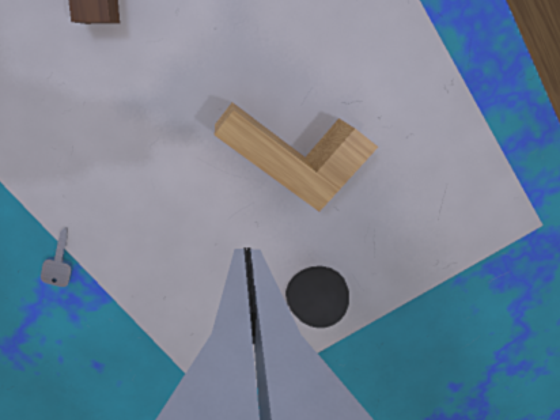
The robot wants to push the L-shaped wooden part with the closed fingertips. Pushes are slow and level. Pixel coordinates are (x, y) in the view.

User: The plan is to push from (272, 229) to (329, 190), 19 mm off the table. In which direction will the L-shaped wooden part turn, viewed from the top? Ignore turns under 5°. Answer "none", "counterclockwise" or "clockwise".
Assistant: counterclockwise
